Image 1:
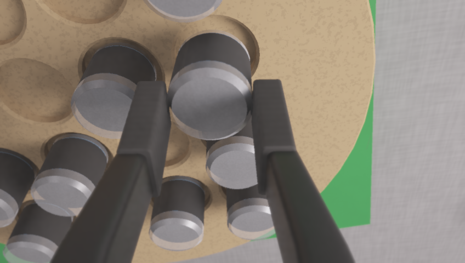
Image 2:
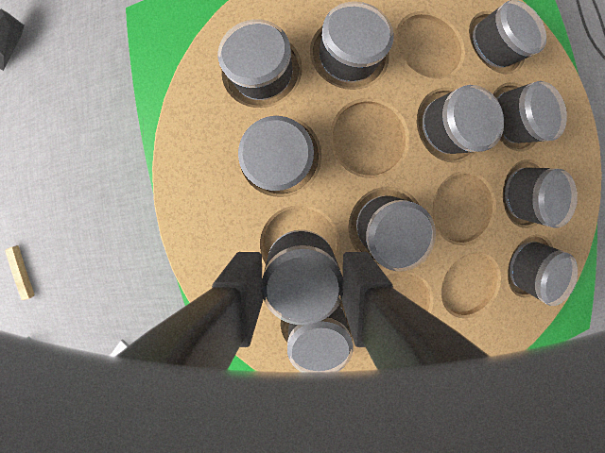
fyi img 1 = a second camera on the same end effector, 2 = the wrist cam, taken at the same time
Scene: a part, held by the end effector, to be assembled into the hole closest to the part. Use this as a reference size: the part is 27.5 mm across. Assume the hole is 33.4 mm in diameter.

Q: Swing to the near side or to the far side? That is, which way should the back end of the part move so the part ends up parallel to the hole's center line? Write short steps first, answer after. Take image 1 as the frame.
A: Leading end at (213, 61)
30 mm back along its center line: (209, 106)
If it were straight, that would be at (212, 109)
The difference has a component of 3.1 px to the near side
At about 2.53 px/mm, that's 3.1 / 2.53 = 1.2 mm
Its back end leans asin(1.2 / 30) = 2° that way, so its leading end points to the far side
Answer: far side

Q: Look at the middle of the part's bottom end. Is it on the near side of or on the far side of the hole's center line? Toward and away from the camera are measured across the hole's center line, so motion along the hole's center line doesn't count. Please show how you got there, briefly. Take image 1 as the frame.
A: Image 1: leading end at (213, 61), hole at (215, 57)
Image 2: leading end at (300, 260), hole at (299, 245)
Let g be the gap along the axis, d the offset away from image 1's camera, and s the offset to the right in image 1
s ≈ -0.7 mm
In image 1 it looks 1.8 mm out along the axis: 0.49 g + 0.87 d = 1.8
In image 2 it looks 6.5 mm out along the axis: 0.22 g - 0.97 d - 0.02 s = 6.5
Solving: g = 11.1 mm, d = -4.2 mm
Answer: near side

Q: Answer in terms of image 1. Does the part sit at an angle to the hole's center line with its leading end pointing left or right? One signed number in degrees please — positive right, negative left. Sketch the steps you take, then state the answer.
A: Leading end at (213, 61)
30 mm back along its center line: (209, 106)
If it were straight, that would be at (212, 109)
The difference has a component of 2.6 px left
At about 3.17 px/mm, that's 2.6 / 3.17 = 0.8 mm
Its back end leans asin(0.8 / 30) = 2° that way, so its leading end points right
Answer: 2
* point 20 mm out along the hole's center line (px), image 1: (214, 84)
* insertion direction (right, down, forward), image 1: [-0.02, -0.64, 0.77]
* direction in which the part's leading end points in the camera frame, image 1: [0.01, -0.61, 0.79]
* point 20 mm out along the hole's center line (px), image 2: (299, 256)
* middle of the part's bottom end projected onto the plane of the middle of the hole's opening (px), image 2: (301, 254)
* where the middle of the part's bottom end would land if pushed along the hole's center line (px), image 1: (214, 47)
